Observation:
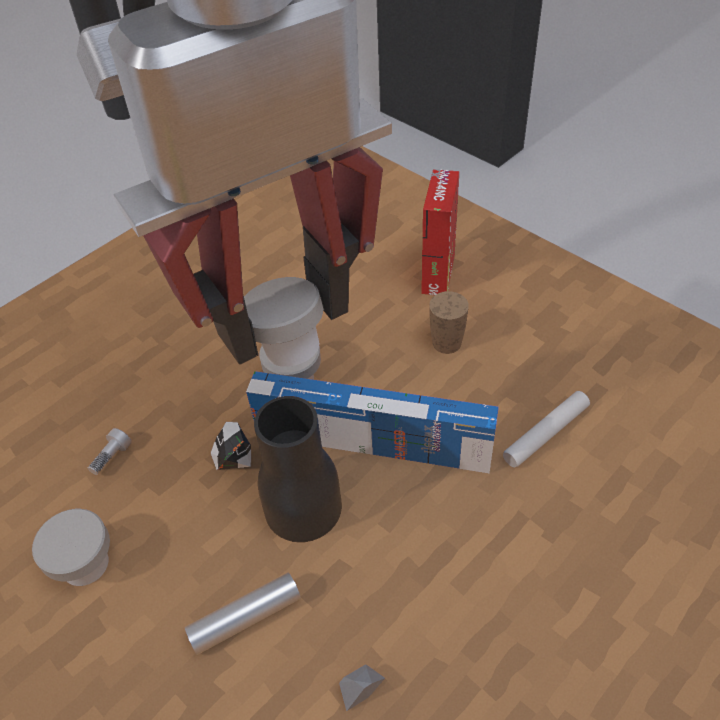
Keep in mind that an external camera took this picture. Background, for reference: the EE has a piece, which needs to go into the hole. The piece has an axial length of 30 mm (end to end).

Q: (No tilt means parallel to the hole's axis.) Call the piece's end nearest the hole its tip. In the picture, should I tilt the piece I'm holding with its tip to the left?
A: Yes
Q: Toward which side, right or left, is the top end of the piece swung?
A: left
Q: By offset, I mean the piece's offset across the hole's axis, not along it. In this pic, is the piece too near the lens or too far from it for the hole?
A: Too far
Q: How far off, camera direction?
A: 15.3 mm too far from the camera.
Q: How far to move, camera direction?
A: 15.3 mm toward the camera.
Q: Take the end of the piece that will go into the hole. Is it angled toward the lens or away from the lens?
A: Toward the lens
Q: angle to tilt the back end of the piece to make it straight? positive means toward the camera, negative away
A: +11°
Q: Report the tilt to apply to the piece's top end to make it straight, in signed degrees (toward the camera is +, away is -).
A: +11°
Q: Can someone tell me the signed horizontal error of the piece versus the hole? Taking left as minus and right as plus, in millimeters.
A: +10.2 mm
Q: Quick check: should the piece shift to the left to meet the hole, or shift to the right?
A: It should shift to the left.
